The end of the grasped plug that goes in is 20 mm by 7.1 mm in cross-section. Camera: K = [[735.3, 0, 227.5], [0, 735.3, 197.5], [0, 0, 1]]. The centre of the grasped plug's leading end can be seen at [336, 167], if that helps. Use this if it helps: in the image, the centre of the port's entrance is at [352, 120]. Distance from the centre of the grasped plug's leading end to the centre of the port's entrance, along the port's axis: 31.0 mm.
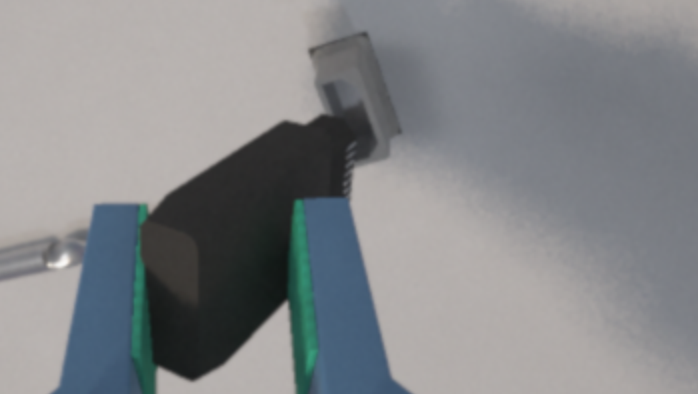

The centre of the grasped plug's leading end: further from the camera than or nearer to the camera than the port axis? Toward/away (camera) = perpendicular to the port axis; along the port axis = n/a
nearer

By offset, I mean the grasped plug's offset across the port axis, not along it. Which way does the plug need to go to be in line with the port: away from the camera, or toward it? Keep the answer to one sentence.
It needs to go away from the camera.

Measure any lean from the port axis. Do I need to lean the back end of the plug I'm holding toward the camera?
No.

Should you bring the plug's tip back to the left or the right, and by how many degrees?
The left, 22°

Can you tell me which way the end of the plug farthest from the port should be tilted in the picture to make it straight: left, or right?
Right

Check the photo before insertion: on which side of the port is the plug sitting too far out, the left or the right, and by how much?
The left, 1.9 mm

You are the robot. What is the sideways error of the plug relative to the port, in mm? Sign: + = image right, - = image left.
-1.9 mm

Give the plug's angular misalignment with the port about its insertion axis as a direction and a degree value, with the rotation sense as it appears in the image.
clockwise 23 deg

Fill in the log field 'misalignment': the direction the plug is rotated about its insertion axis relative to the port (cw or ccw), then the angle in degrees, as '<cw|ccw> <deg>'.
cw 23

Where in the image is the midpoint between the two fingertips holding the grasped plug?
[222, 243]

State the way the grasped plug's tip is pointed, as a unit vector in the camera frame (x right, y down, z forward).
[0.54, -0.39, 0.75]

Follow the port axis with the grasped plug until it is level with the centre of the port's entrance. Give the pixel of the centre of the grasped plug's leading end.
[346, 102]

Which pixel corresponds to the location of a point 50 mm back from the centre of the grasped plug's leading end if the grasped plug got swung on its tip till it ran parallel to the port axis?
[307, 350]
